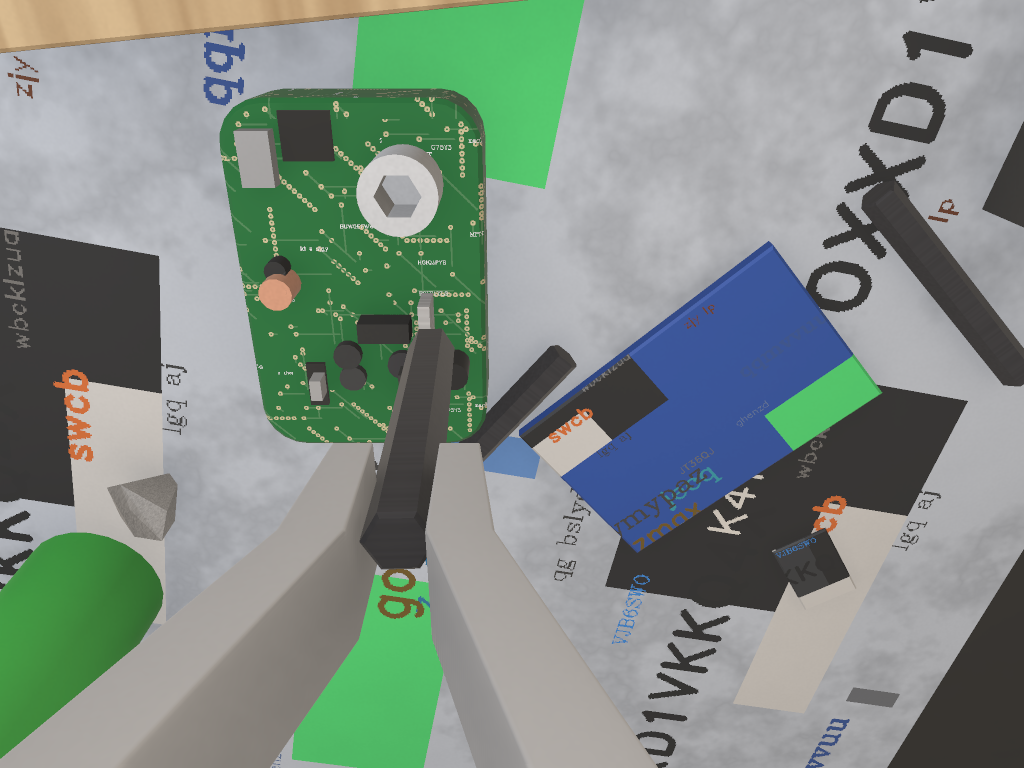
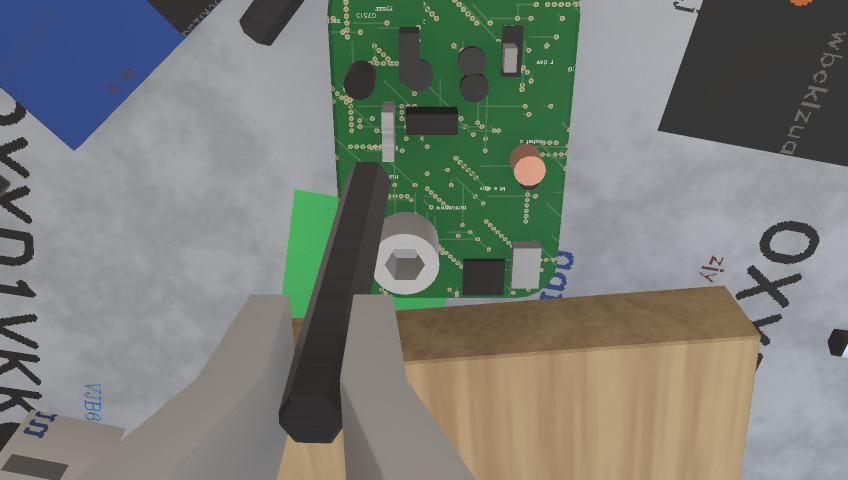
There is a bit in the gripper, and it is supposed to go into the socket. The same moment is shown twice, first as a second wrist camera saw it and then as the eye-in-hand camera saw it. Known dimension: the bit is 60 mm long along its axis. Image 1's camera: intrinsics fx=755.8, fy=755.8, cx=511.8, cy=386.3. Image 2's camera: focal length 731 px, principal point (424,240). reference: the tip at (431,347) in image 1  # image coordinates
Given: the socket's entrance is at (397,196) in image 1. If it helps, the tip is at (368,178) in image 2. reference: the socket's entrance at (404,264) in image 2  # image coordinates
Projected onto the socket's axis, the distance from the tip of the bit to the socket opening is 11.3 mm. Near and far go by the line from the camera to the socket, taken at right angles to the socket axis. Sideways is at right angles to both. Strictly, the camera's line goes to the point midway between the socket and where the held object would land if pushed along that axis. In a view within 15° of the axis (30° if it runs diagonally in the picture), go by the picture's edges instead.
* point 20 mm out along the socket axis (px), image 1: (379,226)
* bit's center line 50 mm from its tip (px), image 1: (406,492)
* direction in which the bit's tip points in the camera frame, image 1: [-0.04, -0.38, 0.92]
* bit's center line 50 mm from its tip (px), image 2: (324,361)
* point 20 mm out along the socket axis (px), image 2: (402,317)
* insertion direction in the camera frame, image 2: [0.00, -0.45, 0.89]
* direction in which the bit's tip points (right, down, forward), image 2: [0.04, -0.51, 0.86]
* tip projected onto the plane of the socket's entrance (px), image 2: (372,156)
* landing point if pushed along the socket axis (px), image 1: (437,322)
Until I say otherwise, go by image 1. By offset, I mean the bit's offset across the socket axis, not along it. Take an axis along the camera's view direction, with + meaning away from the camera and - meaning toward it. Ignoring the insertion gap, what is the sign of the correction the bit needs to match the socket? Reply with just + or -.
-
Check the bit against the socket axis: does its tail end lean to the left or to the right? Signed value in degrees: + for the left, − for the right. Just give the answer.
-1
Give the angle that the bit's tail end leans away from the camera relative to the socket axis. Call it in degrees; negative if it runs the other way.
-5
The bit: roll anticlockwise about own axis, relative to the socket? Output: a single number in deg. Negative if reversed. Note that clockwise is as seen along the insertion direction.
0
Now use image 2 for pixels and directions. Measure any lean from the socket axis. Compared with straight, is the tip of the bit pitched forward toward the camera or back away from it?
The tip is pitched forward toward the camera.
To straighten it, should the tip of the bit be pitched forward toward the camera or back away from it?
The tip should be pitched back away from the camera.
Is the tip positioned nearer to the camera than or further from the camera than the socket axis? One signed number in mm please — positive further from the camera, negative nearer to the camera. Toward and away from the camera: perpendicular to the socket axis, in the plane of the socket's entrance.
-23
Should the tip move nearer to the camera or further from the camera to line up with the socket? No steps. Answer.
further
